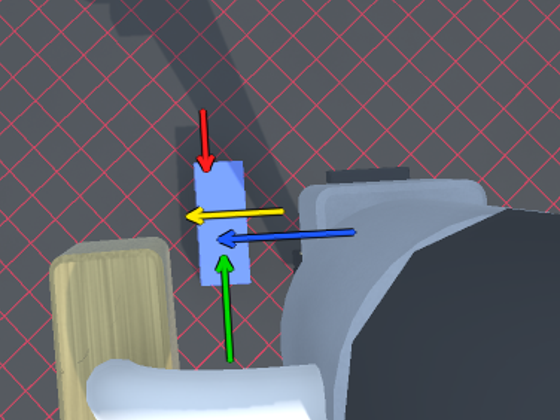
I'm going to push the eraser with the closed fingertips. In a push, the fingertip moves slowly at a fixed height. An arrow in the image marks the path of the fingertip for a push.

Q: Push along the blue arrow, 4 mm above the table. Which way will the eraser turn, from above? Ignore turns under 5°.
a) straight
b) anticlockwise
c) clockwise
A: c
